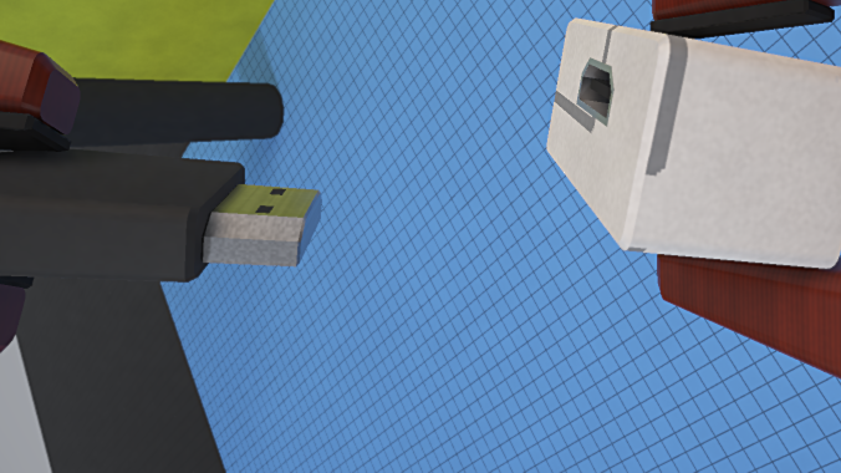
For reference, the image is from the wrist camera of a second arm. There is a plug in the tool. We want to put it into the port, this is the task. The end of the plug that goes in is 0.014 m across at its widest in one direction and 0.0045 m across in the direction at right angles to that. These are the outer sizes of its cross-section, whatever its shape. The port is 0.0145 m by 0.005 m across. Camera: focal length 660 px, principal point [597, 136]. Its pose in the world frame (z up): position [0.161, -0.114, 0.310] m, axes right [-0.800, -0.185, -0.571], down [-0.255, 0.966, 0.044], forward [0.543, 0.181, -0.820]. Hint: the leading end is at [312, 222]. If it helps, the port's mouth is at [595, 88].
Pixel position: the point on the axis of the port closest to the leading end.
[336, 47]
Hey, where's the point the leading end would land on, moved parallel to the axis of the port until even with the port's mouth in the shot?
[574, 245]
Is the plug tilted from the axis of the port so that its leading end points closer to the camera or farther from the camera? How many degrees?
closer, 1 degree
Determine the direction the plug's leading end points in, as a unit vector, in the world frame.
[-0.65, -0.03, -0.76]
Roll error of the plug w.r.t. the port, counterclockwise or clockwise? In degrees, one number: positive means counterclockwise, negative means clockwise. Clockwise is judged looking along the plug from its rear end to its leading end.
-1
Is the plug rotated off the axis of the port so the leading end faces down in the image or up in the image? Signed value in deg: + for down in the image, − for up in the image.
-2
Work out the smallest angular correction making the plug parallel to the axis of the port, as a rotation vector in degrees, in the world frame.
[1, 0, -1]
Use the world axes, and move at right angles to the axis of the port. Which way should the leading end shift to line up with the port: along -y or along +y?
-y
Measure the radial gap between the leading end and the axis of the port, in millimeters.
19.7 mm
